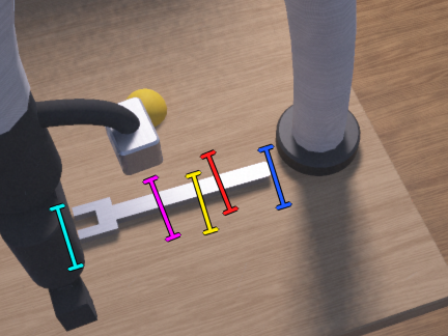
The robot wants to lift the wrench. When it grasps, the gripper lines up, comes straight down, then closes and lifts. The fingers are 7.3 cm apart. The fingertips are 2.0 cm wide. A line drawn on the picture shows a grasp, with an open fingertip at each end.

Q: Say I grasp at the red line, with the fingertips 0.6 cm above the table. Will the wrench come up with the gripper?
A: Yes
